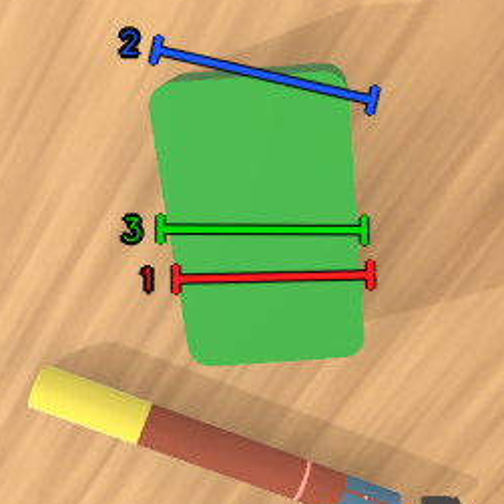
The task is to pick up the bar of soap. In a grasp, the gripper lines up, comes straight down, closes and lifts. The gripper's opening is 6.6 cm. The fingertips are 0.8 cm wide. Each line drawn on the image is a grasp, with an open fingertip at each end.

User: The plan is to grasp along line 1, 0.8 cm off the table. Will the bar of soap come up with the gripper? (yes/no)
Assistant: yes
